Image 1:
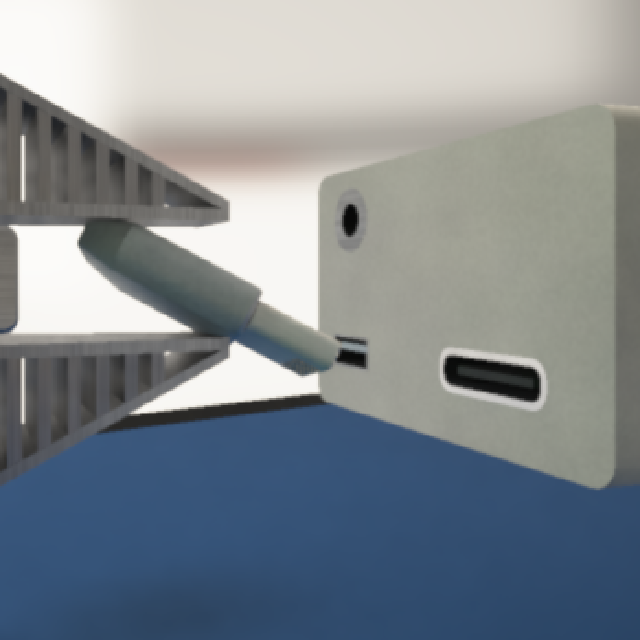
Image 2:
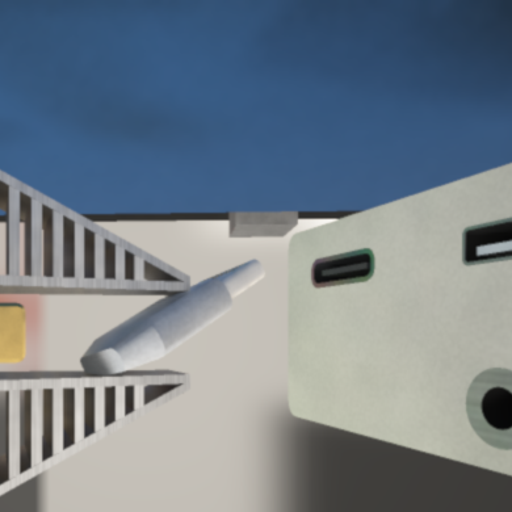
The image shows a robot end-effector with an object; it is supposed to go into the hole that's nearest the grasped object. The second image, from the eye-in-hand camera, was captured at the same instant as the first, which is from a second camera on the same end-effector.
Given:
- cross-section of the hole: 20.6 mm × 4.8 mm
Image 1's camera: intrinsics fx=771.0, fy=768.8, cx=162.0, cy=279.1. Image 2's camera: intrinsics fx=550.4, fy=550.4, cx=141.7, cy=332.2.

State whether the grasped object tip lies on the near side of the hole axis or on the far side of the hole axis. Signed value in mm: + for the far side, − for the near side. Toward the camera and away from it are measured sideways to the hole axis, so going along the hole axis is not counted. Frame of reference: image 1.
-0.4
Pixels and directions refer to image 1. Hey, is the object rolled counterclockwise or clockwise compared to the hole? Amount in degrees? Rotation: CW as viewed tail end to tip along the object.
counterclockwise, 6.0°
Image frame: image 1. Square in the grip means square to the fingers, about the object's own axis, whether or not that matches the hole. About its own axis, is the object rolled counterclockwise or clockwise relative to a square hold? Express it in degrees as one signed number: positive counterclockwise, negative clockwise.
11.2
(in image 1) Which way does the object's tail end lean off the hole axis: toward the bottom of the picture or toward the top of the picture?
up
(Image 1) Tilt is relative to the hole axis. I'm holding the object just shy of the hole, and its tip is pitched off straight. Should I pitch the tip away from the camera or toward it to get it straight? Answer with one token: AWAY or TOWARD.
AWAY
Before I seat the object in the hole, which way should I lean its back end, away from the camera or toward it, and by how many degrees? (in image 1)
Toward the camera, by 16.8 degrees.
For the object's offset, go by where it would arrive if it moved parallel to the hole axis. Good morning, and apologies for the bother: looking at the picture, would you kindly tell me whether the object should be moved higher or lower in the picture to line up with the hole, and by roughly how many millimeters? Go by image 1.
Lower, by 2.8 mm
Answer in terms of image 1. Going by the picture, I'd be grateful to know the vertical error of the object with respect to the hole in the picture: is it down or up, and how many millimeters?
Up, 2.8 mm
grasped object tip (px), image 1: [321, 362]
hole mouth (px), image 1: [488, 376]
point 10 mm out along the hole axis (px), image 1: [427, 379]
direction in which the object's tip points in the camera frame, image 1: [0.88, 0.47, -0.08]
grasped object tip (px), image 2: [230, 279]
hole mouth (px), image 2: [340, 269]
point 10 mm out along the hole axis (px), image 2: [300, 268]
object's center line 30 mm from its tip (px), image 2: [125, 348]
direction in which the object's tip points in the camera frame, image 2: [0.71, -0.47, 0.52]
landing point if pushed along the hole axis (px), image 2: [340, 282]
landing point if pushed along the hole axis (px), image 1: [488, 356]
